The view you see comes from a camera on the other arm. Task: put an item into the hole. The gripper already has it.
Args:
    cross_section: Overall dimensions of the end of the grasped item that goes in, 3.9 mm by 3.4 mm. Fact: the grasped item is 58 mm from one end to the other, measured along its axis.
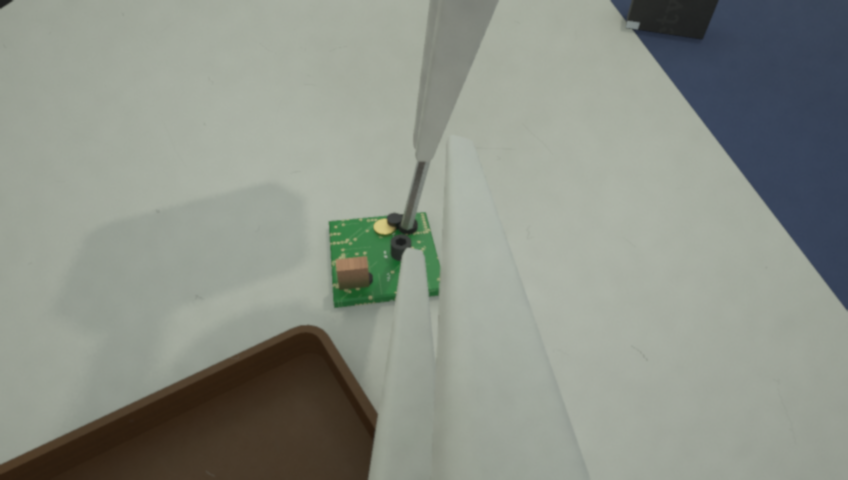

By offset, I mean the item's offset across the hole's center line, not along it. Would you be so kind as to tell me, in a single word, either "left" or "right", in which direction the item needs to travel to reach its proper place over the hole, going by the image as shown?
left
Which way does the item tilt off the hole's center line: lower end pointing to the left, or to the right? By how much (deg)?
10° left
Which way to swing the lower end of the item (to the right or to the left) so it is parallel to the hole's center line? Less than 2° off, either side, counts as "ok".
right
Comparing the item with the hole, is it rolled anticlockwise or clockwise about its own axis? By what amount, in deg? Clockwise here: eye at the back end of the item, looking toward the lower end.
Can't tell exactly from this view: probably between 12° clockwise and 17° anticlockwise. I'd look again from closer, or from another side.
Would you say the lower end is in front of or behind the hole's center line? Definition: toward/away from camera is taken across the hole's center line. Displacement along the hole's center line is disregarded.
in front
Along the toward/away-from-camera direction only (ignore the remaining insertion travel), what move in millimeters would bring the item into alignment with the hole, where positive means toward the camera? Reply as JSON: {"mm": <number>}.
{"mm": -1.1}
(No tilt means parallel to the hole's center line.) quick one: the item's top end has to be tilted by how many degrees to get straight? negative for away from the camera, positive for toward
-3°
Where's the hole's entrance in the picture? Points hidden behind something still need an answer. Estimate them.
(400, 241)
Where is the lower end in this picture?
(406, 225)
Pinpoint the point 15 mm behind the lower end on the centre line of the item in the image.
(415, 191)
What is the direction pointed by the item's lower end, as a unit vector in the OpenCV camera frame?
[-0.21, 0.67, 0.71]
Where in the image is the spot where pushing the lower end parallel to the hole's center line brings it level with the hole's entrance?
(406, 244)
